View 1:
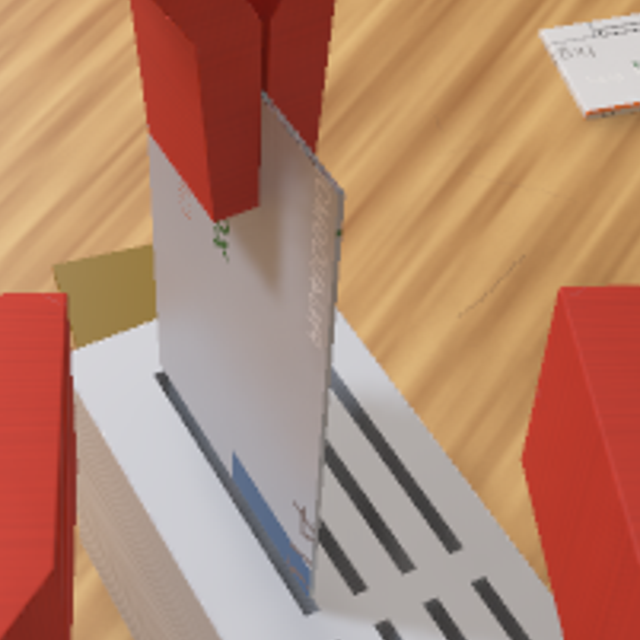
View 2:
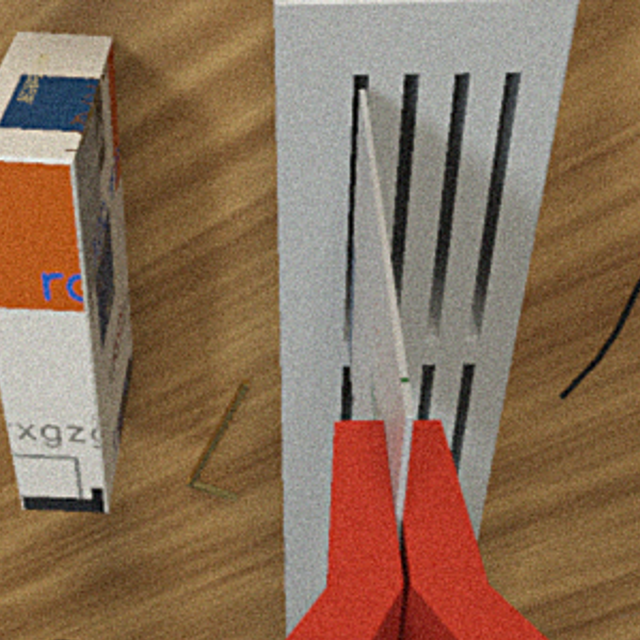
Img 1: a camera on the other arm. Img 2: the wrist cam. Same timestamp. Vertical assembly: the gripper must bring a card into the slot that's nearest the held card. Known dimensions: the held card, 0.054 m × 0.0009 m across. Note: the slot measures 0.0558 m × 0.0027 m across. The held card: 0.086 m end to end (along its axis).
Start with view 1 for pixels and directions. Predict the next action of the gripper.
It's lined up and straight, so push it straight in.
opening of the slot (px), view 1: (231, 485)
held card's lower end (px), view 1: (232, 473)
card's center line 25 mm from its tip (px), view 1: (232, 376)
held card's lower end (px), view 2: (356, 232)
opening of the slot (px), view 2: (354, 222)
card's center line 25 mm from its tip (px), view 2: (364, 307)
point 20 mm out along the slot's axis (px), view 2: (361, 279)
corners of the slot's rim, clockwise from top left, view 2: (353, 75), (369, 74), (356, 342), (343, 342)
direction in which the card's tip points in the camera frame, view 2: [0.00, -0.72, 0.70]
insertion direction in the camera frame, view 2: [0.00, -0.71, 0.70]
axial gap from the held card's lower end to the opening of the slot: 3 mm
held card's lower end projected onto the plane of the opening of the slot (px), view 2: (355, 223)
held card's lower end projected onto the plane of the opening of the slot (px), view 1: (232, 486)
